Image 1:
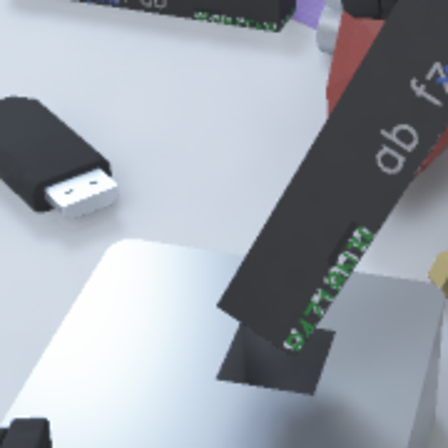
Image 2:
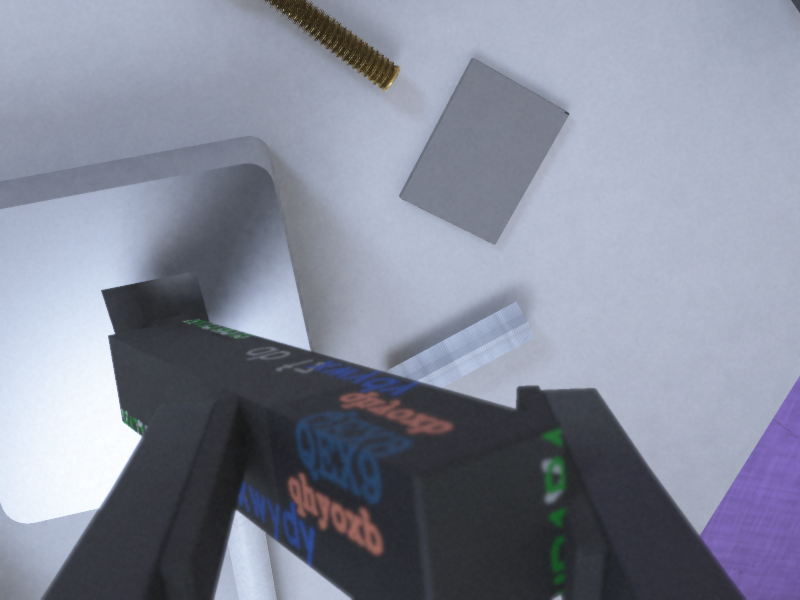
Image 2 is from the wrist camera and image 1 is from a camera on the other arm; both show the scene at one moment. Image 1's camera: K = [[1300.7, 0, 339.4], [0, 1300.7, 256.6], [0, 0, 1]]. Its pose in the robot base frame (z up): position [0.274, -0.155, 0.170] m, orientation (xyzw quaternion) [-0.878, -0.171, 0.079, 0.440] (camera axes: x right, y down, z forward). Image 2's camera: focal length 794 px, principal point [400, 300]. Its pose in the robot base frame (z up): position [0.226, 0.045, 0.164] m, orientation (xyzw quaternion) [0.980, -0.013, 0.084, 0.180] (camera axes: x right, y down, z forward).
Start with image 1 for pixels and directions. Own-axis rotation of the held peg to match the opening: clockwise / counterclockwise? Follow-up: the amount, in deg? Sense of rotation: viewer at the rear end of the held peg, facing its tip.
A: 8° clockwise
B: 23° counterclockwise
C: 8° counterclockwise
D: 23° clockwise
C
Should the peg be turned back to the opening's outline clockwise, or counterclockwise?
counterclockwise
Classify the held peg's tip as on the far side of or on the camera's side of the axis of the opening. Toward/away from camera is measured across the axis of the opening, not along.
camera's side
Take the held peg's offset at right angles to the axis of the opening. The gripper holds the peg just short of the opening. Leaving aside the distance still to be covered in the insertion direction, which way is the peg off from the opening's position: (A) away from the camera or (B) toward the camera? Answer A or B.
B
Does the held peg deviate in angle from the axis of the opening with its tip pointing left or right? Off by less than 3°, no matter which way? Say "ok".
left
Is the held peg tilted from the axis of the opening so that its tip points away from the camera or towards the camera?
towards
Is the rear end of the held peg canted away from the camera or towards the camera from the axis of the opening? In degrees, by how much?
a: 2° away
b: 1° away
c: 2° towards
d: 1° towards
a
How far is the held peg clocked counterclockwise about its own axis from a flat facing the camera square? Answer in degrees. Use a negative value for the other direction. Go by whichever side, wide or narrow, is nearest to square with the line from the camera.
-3
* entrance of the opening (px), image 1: [277, 354]
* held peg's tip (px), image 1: [269, 313]
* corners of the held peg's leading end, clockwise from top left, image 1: [247, 270], [321, 319], [292, 359], [214, 307]
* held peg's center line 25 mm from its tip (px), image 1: [345, 192]
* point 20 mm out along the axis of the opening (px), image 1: [274, 257]
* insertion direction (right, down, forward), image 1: [-0.01, 0.80, 0.60]
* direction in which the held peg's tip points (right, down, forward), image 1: [-0.47, 0.74, 0.48]
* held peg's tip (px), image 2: [158, 368]
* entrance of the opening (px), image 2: [161, 323]
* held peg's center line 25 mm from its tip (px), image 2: [212, 395]
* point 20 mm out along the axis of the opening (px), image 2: [147, 372]
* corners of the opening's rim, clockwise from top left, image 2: [100, 290], [195, 271], [218, 354], [127, 373]
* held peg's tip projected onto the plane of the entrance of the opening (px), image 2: [165, 340]
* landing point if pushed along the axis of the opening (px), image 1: [271, 368]
